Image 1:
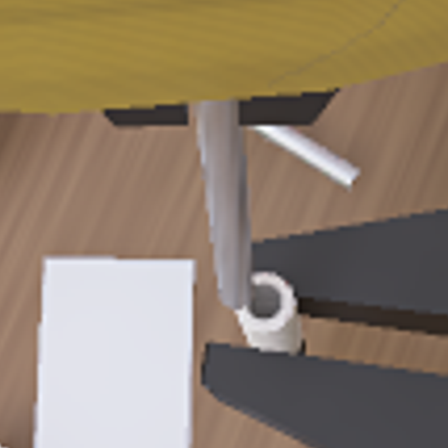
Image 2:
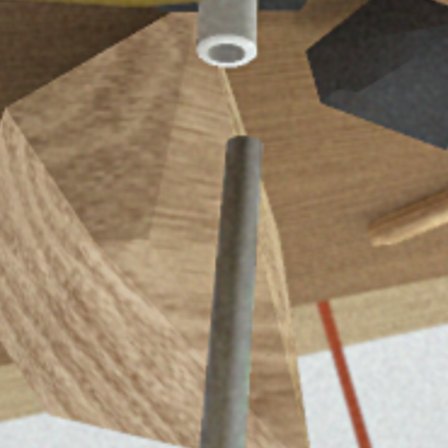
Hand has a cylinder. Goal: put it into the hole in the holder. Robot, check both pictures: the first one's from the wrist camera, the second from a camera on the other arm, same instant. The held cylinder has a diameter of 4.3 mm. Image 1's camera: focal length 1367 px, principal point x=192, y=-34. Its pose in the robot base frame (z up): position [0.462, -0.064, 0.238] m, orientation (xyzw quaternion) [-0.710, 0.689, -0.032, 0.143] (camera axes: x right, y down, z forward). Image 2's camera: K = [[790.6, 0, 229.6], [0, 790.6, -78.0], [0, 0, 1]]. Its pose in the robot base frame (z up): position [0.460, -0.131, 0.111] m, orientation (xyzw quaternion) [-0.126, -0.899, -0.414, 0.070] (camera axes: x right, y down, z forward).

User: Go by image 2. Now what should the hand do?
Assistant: Tilt the cylinder's rear end 4° right and 3° farther from the camera, pivoting on its tip. Move the cylinder 2 mm left and 2 mm closer to the camera. Then guide it straight in.
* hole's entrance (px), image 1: x=264, y=301
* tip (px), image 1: x=237, y=292
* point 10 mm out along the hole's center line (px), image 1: x=257, y=279
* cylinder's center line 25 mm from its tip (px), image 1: x=229, y=215
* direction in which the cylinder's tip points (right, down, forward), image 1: [0.06, 0.52, 0.85]
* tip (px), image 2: x=244, y=144
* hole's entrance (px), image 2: x=226, y=53
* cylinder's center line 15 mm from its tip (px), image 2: x=234, y=276
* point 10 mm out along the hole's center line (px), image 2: x=224, y=128
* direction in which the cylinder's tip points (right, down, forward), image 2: [0.08, -0.73, 0.68]
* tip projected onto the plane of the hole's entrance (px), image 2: x=245, y=60
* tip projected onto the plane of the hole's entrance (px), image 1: x=246, y=316
